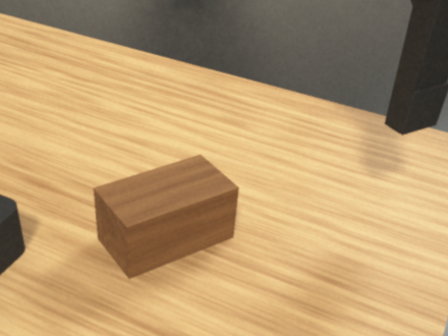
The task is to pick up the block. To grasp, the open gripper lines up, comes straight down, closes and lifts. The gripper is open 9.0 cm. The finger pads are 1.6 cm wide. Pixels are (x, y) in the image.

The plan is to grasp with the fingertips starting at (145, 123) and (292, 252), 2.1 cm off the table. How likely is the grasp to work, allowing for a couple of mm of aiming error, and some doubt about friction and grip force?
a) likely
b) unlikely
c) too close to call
c
